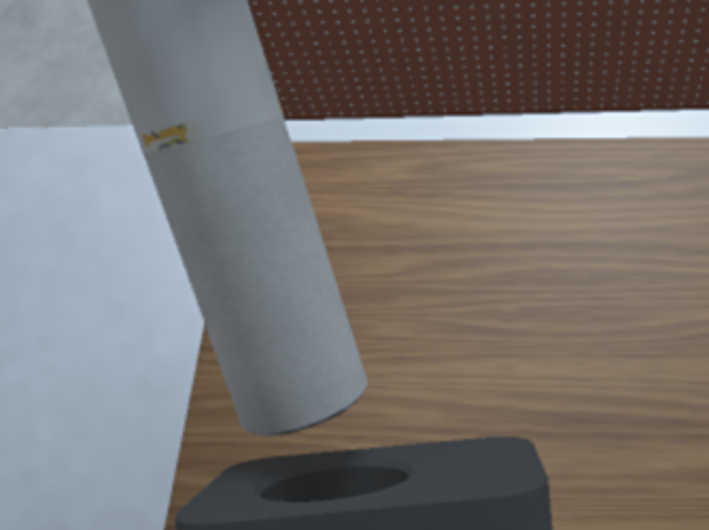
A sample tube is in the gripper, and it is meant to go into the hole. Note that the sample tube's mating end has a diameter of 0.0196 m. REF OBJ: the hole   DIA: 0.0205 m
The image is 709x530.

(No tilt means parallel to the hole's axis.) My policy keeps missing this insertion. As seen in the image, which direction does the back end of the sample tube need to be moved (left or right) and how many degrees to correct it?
Right, 12.9 degrees

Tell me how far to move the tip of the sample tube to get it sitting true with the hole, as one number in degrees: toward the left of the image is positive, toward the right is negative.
12.9°

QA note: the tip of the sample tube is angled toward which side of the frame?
Right

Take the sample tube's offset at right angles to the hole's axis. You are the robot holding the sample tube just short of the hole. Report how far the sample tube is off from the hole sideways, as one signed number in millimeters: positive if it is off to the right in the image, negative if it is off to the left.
-3.2 mm

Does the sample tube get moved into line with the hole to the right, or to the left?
right

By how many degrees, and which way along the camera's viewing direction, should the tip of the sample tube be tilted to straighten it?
12.3° toward the camera

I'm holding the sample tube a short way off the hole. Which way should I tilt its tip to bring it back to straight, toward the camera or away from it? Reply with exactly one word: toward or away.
toward

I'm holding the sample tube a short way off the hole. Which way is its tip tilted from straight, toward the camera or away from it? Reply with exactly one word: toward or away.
away

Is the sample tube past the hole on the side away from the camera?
Yes

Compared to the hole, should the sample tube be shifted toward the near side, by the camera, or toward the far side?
Toward the near side, 11.3 mm.

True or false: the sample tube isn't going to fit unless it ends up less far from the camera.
True
